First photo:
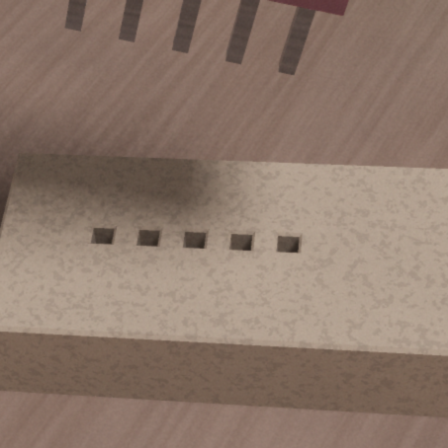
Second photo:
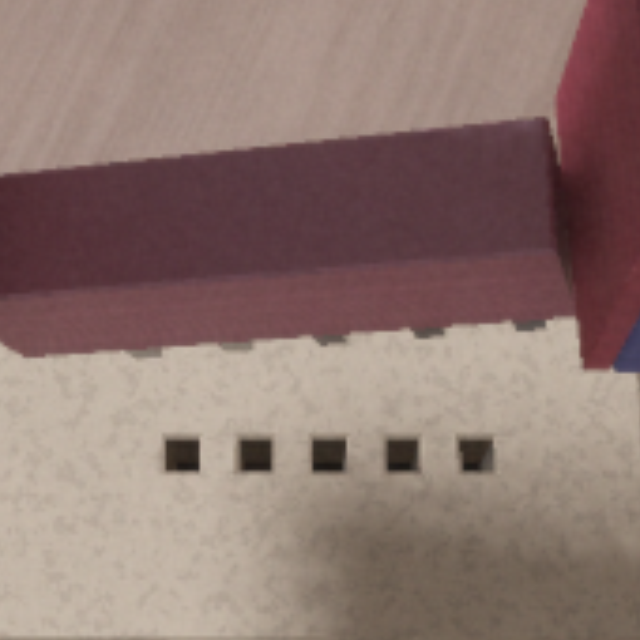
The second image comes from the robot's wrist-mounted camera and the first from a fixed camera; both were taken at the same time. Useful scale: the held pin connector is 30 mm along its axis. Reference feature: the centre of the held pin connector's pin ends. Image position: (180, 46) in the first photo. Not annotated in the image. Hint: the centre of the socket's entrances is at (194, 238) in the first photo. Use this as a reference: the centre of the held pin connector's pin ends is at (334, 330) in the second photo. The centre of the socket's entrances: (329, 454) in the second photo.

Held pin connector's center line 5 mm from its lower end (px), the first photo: (187, 20)
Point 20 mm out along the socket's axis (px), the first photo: (189, 155)
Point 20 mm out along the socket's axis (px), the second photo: (331, 413)
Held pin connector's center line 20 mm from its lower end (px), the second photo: (270, 259)
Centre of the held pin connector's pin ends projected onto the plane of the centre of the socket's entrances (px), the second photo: (329, 440)
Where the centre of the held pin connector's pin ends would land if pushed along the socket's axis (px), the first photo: (193, 244)

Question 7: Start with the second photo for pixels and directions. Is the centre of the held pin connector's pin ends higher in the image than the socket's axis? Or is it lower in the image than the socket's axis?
Higher

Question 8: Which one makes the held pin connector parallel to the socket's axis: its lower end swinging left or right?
Left

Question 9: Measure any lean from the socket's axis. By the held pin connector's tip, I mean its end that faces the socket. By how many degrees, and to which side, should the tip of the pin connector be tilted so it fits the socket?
13° to the left

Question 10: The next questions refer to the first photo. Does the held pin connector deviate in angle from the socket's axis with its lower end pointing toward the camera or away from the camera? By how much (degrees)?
1° away
